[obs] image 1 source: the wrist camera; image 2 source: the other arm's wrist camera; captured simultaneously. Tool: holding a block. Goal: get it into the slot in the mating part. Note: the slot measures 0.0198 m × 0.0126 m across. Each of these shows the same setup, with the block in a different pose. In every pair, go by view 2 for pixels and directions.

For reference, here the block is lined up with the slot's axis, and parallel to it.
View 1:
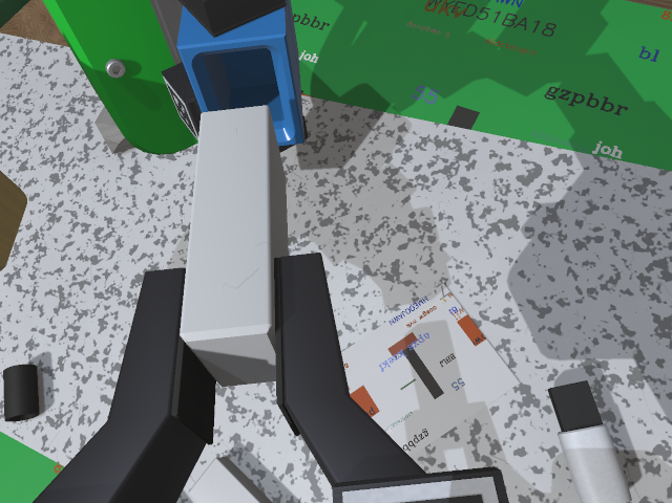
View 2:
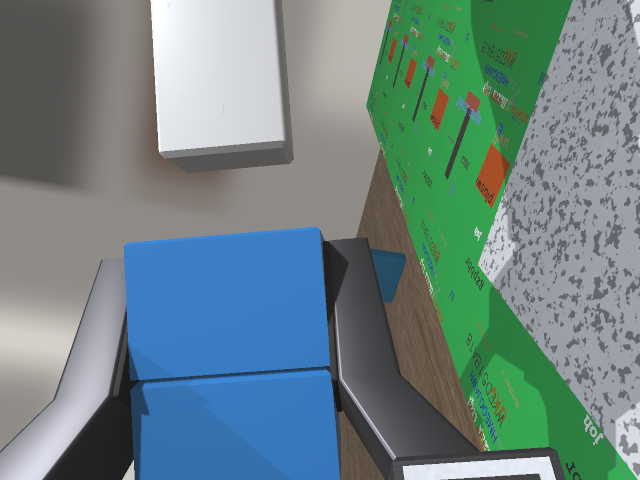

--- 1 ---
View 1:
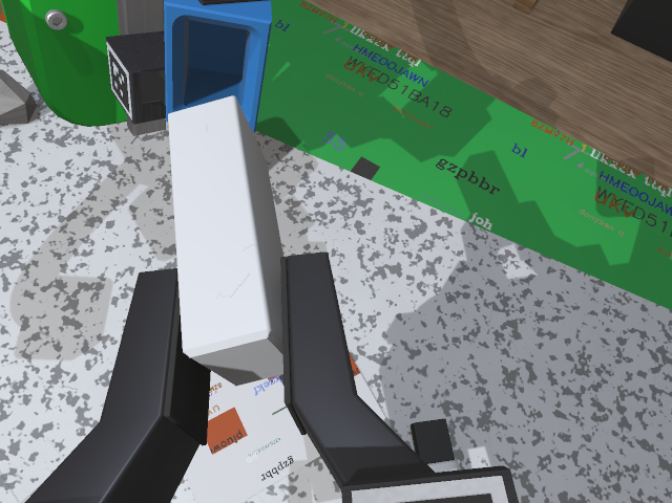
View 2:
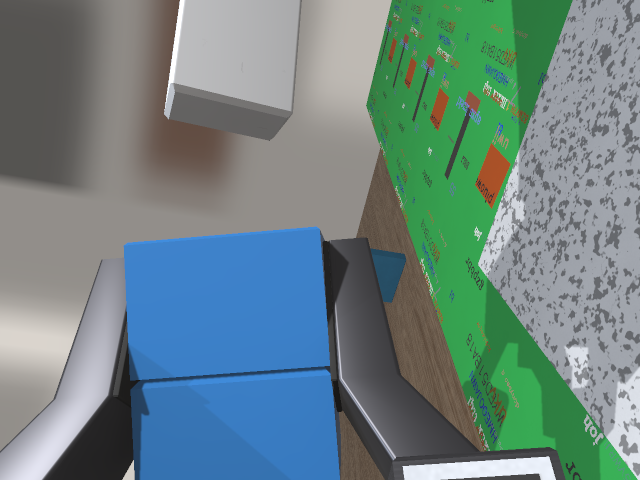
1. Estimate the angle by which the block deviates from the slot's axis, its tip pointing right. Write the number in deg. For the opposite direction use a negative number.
-9
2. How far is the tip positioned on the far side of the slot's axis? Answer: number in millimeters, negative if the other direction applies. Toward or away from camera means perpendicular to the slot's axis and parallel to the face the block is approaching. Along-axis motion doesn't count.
1.9
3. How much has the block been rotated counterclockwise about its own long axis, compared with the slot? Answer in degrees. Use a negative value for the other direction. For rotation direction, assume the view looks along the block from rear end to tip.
25
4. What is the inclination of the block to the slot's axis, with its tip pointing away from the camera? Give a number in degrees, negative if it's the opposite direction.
-6
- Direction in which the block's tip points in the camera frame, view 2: [-0.06, 0.98, -0.21]

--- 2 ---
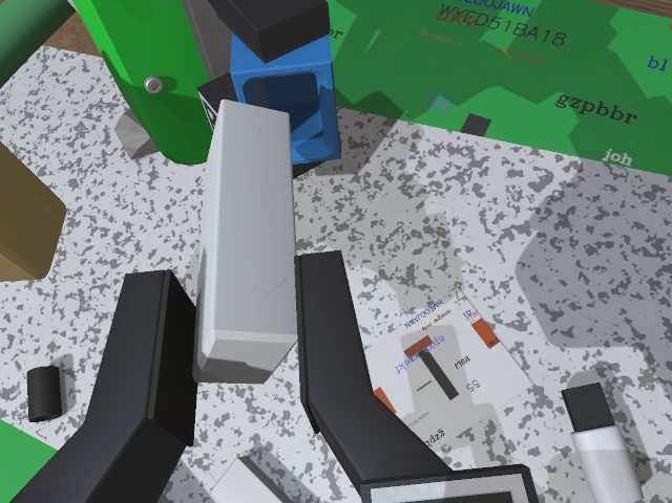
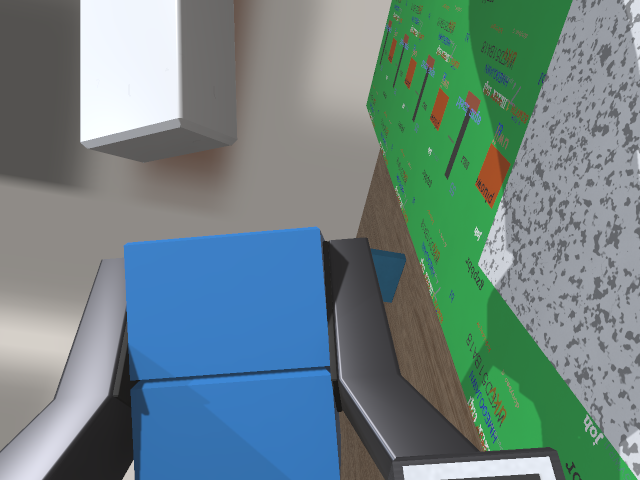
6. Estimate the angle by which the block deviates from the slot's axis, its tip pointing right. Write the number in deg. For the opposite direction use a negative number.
-2
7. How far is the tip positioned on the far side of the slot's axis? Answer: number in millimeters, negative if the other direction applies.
-5.2
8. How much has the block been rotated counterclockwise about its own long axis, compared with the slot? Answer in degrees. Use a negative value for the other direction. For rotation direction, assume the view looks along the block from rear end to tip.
-25
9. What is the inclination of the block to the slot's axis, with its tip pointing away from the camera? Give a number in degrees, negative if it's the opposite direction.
1
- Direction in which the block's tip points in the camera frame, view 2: [0.04, 1.00, -0.08]

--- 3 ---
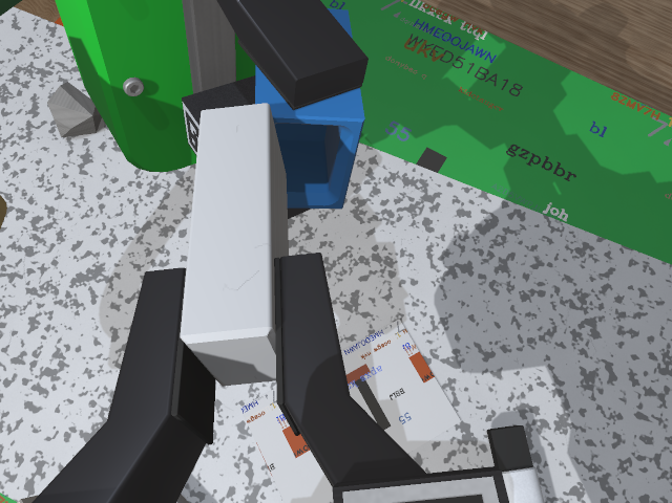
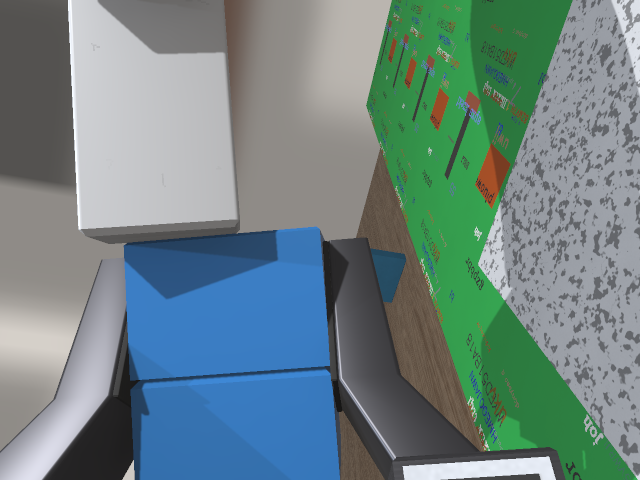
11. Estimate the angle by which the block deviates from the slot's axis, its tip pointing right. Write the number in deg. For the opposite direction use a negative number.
0
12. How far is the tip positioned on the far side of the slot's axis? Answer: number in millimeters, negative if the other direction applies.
-9.0
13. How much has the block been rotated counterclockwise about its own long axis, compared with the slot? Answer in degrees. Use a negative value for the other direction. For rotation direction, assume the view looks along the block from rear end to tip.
12
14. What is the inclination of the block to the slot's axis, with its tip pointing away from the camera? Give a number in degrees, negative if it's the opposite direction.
0
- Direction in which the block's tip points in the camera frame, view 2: [0.09, 0.99, -0.08]
